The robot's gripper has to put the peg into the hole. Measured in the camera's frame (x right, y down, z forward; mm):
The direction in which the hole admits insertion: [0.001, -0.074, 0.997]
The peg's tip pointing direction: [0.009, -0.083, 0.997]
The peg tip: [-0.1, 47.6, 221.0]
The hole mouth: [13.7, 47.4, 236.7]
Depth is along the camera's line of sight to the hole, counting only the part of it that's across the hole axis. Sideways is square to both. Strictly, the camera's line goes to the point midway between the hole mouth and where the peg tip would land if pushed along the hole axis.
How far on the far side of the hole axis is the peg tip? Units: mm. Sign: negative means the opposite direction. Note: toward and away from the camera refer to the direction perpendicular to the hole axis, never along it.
-2.3

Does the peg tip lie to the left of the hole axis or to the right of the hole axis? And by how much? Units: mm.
13.7 mm left

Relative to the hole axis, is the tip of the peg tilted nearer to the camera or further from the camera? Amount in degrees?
0°

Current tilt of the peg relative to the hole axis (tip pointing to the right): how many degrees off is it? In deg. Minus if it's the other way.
0
